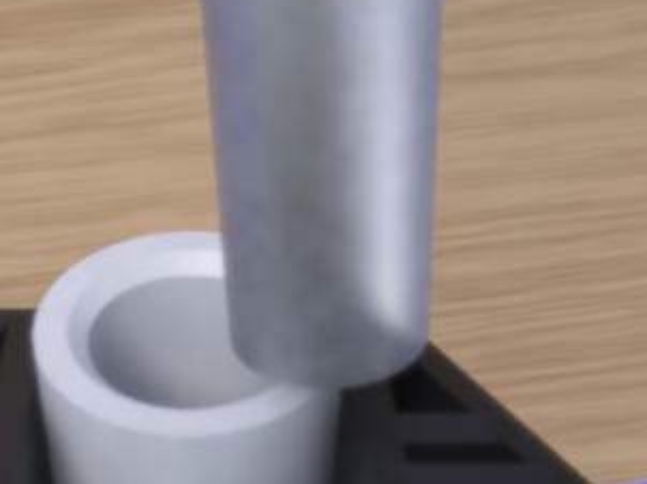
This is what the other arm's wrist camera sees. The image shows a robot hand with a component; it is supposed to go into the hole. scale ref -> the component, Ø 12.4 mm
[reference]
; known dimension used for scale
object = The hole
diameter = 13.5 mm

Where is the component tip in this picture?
(328,329)
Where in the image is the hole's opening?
(189,324)
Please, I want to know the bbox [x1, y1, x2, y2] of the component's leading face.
[229, 277, 428, 388]
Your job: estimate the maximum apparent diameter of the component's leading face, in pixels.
199 px
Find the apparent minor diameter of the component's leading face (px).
111 px
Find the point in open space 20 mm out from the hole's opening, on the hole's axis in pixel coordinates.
(184,31)
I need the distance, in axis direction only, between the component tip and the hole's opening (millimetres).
1 mm
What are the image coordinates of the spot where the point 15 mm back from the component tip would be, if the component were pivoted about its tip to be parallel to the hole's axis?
(347,114)
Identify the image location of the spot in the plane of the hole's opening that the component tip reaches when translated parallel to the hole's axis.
(326,344)
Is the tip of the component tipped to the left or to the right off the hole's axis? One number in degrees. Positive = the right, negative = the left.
5.0
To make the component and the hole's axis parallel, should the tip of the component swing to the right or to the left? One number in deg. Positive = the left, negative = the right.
5.0
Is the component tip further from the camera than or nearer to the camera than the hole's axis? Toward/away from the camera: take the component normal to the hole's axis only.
Nearer
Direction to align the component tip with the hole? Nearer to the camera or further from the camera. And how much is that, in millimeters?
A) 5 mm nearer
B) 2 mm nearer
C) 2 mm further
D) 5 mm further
C
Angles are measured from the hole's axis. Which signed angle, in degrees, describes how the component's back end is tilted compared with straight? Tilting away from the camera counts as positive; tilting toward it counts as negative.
+6.5°
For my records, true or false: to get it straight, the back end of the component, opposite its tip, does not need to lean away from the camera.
True
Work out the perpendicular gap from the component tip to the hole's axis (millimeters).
9 mm
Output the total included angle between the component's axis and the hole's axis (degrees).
8.1°
